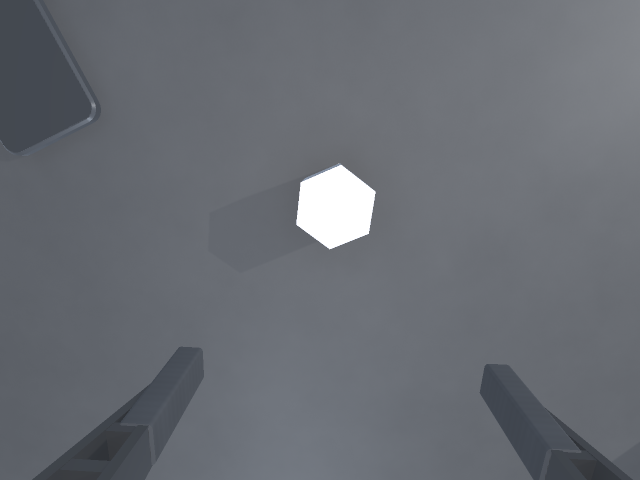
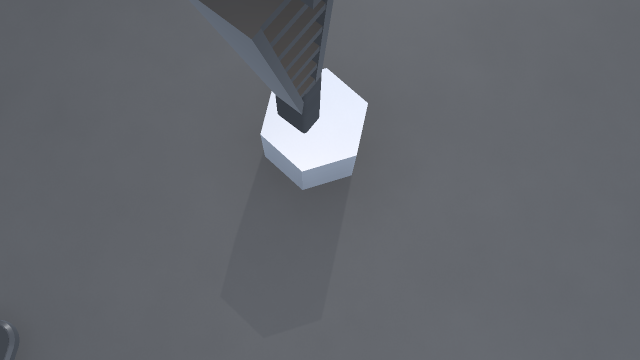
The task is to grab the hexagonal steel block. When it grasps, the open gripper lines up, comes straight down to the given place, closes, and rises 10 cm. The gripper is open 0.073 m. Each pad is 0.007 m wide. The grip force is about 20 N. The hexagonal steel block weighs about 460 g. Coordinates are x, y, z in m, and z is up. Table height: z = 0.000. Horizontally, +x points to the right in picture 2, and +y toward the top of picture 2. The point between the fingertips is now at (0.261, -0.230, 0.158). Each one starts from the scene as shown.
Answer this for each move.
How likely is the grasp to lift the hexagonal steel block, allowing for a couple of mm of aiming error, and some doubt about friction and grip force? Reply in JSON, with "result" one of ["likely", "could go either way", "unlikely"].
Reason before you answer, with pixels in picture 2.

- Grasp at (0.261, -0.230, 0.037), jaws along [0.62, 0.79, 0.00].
Open fingertips: (306, 207) and (405, 85)
Their height above the table: 0.037 m
Way in: clear.
Between the pads: nothing. They close 0.003 m short of it.
Answer: {"result": "unlikely"}

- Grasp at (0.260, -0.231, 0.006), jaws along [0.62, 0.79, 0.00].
Open fingertips: (303, 222) and (393, 110)
Their height above the table: 0.006 m
Way in: clear.
The fingers overlap it by 0.028 m from their tips.
They meet a corner or a slope.
That's too steep for friction to hold.
Answer: {"result": "unlikely"}

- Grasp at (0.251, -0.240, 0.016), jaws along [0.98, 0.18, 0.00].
Open fingertips: (256, 190) and (407, 165)
Their height above the table: 0.016 m
Way in: clear.
The fingers overlap it by 0.018 m from their tips.
They meet a corner or a slope.
That's too steep for friction to hold.
Answer: {"result": "unlikely"}
